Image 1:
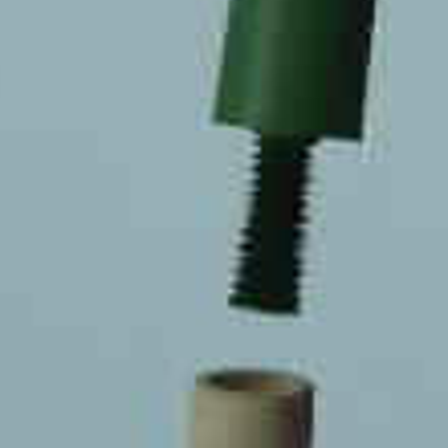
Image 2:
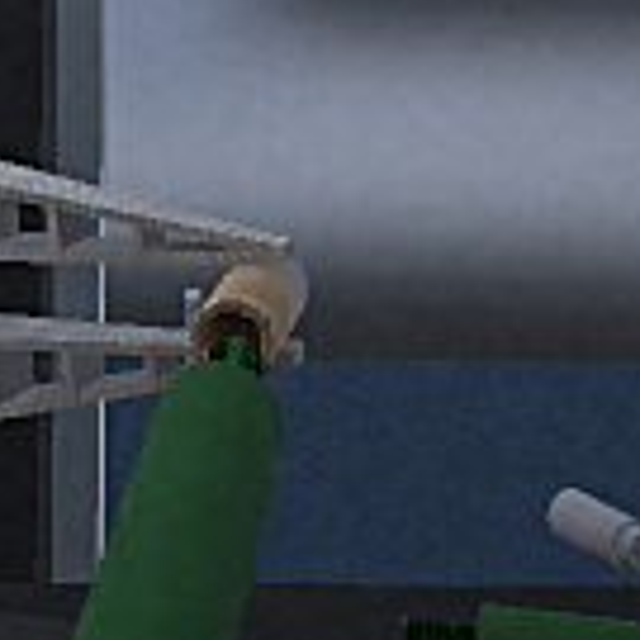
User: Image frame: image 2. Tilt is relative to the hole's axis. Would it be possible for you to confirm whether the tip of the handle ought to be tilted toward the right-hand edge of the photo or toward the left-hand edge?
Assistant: It ought to be tilted toward the right-hand edge.

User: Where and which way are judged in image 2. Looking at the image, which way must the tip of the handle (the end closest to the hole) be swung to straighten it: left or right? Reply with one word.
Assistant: right

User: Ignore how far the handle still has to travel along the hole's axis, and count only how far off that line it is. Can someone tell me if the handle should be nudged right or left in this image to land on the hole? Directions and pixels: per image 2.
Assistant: It should be nudged left.

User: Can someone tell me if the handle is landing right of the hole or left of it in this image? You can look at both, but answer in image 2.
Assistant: It's landing right of it.

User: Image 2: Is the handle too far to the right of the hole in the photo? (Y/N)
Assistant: Y

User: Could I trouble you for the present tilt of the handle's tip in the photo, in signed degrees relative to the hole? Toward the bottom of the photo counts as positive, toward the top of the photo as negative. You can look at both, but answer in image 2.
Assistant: -4°

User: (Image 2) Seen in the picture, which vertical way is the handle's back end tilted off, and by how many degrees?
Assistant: Down, 4°

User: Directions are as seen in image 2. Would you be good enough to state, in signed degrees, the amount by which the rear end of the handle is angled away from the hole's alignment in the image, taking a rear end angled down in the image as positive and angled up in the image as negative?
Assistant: +4°
